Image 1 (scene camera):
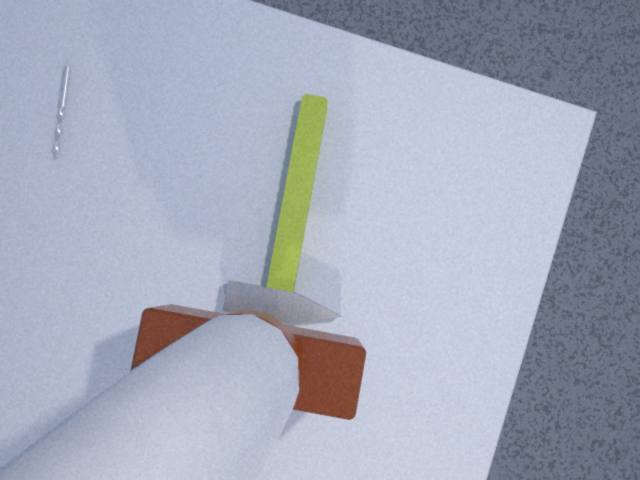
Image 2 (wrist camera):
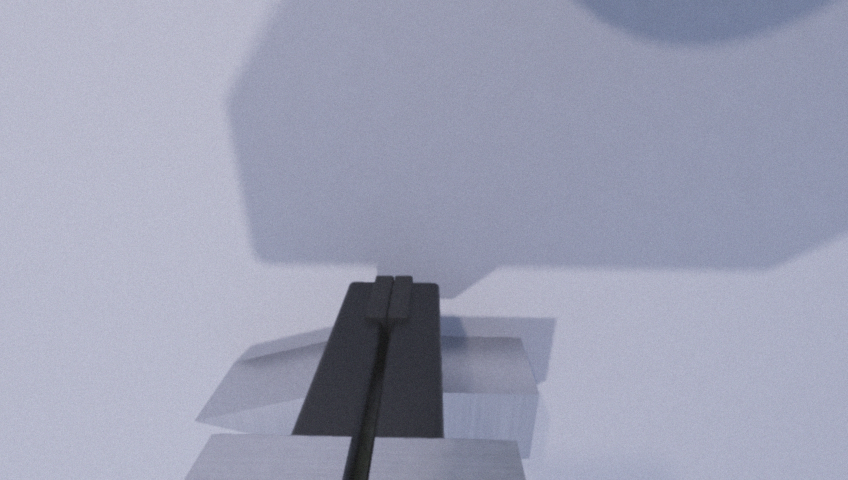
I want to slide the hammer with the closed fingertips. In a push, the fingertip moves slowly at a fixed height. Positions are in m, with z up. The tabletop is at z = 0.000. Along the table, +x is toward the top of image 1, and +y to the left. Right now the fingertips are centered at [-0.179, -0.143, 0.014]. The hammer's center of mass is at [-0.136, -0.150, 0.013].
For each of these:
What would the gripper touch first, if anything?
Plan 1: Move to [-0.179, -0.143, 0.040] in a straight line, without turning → Nothing
